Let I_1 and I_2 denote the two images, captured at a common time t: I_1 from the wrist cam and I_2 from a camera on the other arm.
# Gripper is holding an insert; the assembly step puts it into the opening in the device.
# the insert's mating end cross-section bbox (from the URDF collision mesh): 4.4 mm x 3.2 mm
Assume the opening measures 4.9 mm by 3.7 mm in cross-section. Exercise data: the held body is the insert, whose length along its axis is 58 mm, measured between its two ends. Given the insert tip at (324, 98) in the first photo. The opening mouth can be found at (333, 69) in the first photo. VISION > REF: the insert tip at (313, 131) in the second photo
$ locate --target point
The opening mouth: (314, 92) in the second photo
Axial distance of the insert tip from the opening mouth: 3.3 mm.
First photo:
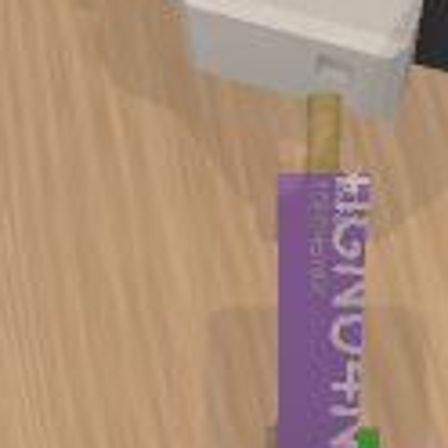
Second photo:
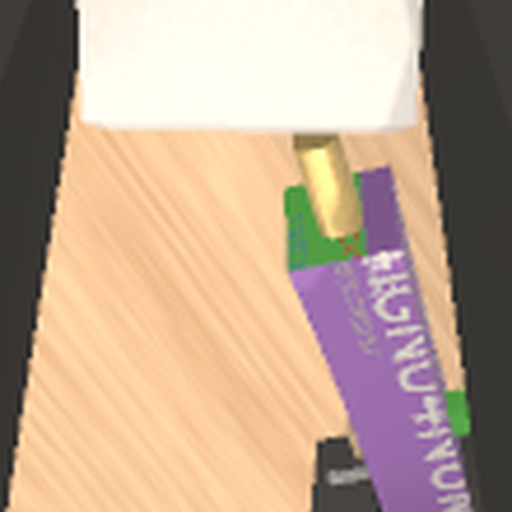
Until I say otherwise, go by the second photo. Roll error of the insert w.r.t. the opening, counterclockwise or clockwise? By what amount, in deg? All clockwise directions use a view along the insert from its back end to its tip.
Hard to tell from this view: somewhere between 19° clockwise and 17° counterclockwise. A closer look or another angle would help.

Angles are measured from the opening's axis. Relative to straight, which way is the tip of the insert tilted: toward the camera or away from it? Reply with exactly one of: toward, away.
toward

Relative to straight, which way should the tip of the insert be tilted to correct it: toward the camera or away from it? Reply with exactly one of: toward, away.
away

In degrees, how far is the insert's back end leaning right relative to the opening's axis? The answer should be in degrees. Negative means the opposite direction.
15
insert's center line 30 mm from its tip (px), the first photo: (318, 411)
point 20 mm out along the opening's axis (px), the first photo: (273, 257)
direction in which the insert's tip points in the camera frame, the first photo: [0.02, -0.99, 0.16]
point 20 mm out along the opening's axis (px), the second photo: (307, 312)
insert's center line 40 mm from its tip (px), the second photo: (424, 475)
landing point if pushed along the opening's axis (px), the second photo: (314, 93)
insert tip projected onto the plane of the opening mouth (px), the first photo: (333, 69)
